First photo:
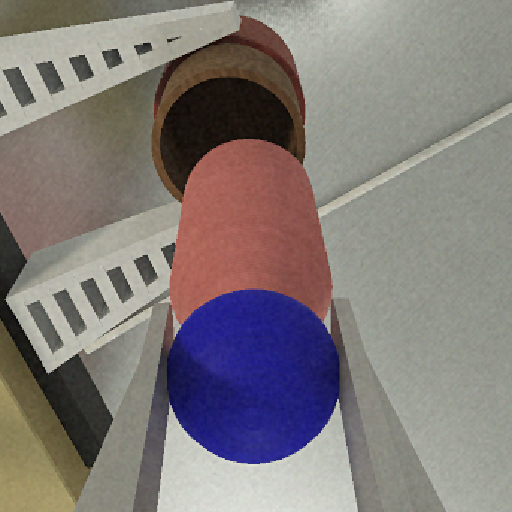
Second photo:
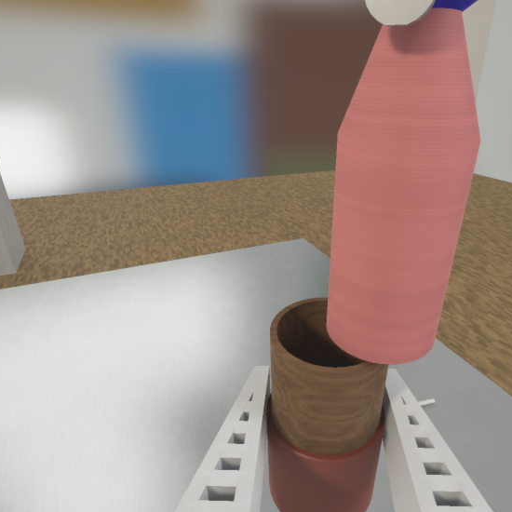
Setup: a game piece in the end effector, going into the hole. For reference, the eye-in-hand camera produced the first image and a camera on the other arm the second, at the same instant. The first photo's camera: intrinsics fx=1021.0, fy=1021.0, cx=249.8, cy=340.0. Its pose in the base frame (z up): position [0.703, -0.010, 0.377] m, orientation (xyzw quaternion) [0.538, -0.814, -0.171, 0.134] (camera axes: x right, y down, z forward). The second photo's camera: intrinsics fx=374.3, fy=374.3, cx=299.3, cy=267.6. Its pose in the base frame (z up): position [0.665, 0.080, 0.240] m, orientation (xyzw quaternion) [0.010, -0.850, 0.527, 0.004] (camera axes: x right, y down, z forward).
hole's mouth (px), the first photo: (228, 146)
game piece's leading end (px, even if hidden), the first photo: (248, 202)
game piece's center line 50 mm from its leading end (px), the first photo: (251, 307)
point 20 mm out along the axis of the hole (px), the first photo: (227, 176)
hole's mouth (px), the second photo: (330, 329)
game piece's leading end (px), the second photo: (379, 329)
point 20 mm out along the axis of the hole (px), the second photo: (335, 254)
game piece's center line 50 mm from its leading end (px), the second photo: (412, 96)
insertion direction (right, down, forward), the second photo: [-0.02, 0.88, 0.47]
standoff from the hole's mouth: 0.9 mm
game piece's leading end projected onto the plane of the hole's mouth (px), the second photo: (378, 332)
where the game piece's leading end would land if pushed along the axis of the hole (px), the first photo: (248, 201)

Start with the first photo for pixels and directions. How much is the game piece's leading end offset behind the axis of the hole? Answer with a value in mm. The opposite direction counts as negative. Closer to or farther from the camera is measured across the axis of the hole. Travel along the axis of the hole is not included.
+10.7

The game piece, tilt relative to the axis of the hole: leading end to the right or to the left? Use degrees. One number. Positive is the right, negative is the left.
0
